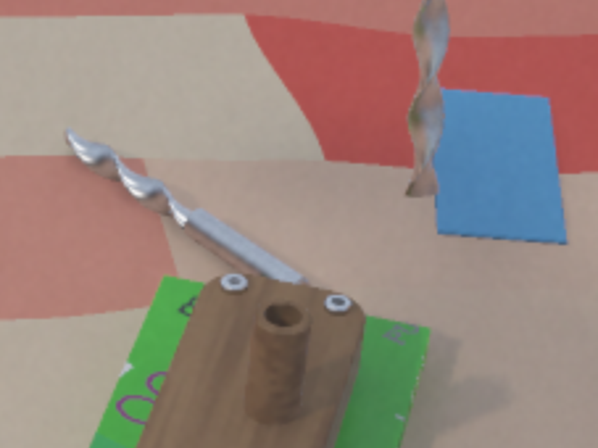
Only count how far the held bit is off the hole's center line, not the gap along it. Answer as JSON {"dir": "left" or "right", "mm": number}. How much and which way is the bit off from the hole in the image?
{"dir": "right", "mm": 19.7}

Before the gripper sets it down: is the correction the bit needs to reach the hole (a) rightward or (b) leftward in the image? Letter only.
b

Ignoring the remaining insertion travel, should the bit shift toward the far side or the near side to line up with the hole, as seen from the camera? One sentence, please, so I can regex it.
It should shift toward the near side.

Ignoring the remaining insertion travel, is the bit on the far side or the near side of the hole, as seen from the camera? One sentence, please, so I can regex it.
It is on the far side.

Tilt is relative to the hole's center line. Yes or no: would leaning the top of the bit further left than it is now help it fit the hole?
no

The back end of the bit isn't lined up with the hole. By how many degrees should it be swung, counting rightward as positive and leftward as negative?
+5°

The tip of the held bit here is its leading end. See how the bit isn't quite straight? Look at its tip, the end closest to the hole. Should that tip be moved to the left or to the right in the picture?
Left

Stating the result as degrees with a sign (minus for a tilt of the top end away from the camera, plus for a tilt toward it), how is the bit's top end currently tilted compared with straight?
-6°
